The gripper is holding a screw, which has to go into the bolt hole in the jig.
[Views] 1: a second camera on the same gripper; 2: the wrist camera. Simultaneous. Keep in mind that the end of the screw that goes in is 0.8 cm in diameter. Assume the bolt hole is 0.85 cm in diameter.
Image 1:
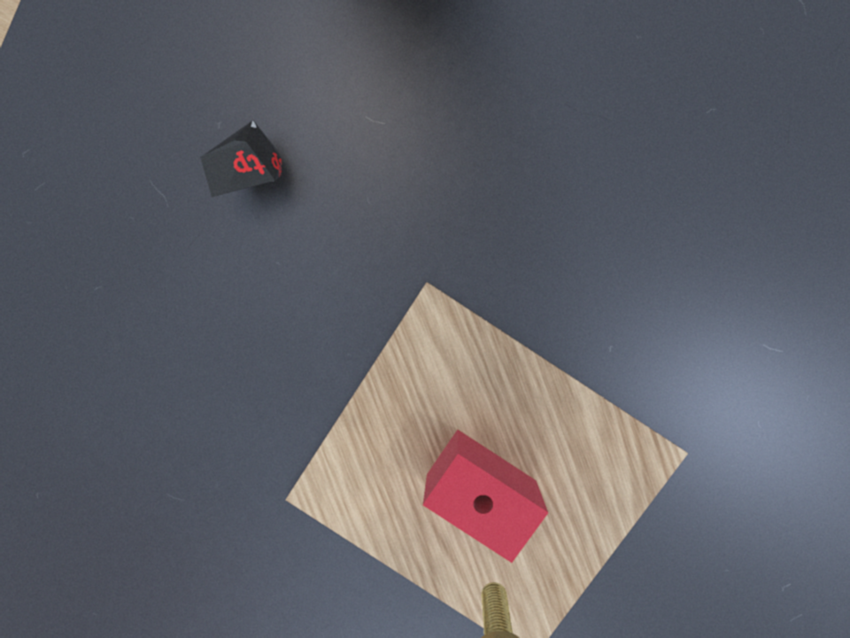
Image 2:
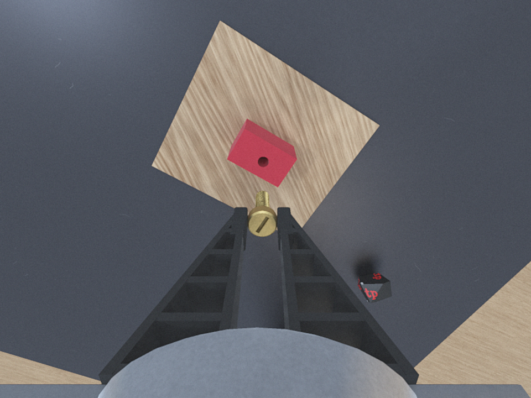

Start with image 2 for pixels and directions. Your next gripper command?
It's lined up and straight, so slide it straight in.
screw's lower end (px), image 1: (494, 593)
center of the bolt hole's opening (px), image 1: (483, 504)
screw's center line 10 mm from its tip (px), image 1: (496, 615)
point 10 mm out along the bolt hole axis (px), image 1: (484, 515)
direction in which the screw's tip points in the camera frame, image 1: [0.06, -0.11, 0.99]
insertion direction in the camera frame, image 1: [0.06, -0.11, 0.99]
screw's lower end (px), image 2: (262, 196)
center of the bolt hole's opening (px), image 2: (263, 161)
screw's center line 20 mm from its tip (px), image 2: (262, 212)
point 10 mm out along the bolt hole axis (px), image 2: (263, 166)
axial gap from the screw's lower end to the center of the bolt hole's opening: 59.3 mm
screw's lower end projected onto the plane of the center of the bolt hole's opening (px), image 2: (263, 161)
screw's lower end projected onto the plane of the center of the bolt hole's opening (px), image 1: (483, 504)
